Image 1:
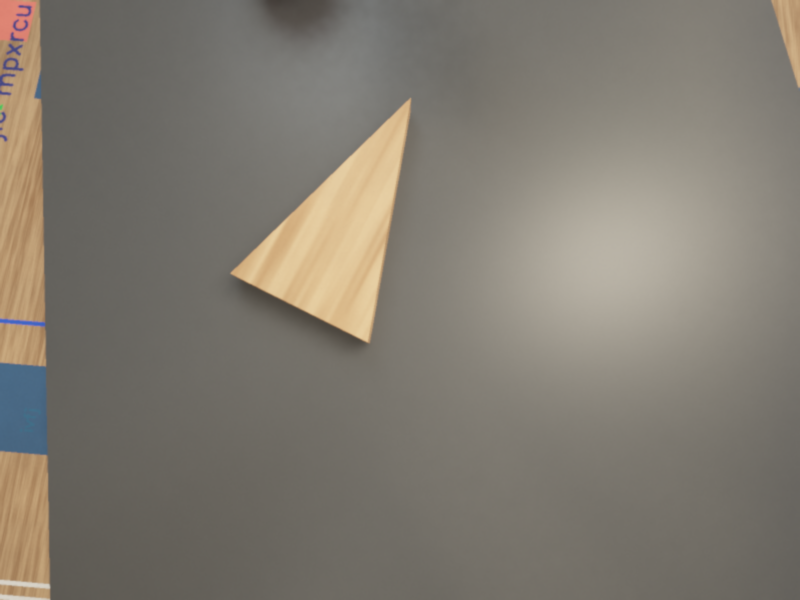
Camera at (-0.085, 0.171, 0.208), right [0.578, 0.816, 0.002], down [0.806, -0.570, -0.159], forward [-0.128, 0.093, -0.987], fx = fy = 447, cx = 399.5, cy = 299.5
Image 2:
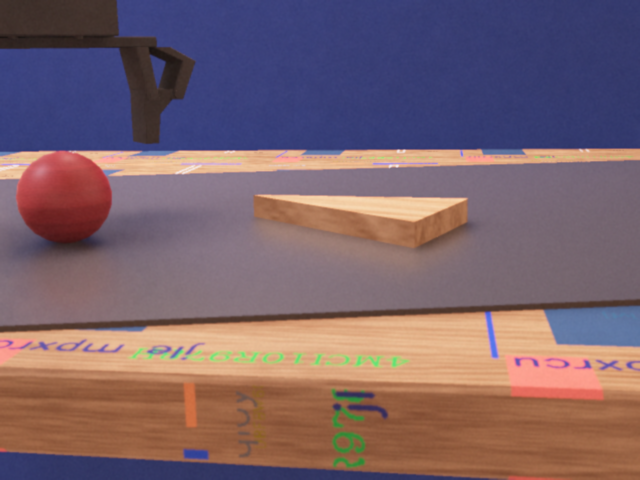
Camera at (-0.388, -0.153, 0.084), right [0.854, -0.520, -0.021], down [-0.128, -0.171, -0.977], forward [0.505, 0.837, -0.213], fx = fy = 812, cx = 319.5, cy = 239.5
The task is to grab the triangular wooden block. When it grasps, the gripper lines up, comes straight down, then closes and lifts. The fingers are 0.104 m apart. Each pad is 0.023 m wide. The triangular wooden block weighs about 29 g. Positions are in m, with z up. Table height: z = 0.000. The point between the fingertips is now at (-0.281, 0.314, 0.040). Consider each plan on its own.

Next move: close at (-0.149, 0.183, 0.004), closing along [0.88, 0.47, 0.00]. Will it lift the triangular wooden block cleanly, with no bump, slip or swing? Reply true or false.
true

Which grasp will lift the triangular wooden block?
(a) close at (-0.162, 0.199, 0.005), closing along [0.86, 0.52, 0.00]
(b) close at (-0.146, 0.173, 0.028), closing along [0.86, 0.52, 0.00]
(a)

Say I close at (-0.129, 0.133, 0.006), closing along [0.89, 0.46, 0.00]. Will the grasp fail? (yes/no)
yes

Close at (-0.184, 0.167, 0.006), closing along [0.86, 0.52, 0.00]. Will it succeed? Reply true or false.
false
